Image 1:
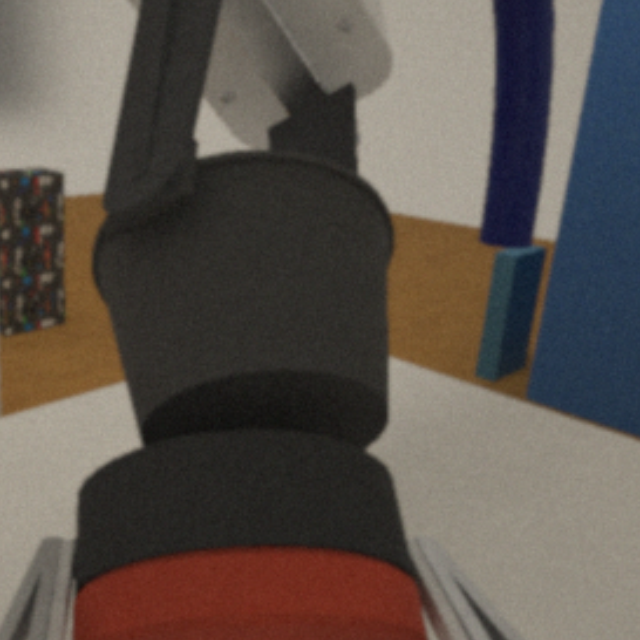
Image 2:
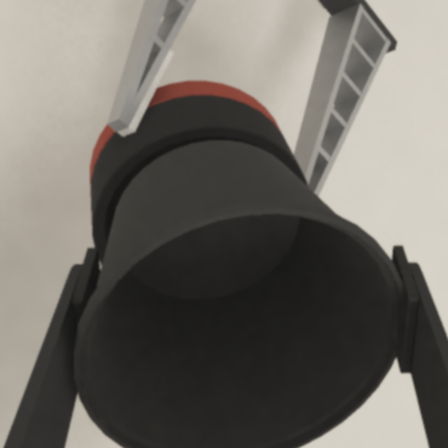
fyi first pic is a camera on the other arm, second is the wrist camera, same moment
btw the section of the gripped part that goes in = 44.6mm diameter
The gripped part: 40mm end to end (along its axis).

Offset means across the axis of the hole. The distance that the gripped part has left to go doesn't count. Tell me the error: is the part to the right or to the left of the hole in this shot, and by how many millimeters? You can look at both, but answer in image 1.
To the right, 6.6 millimeters

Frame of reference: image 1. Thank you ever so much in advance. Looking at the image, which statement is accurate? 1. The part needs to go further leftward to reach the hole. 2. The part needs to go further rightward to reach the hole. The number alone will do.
1

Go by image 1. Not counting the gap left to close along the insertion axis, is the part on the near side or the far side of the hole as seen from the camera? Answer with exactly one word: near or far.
near

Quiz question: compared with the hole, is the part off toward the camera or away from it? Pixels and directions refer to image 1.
Toward it
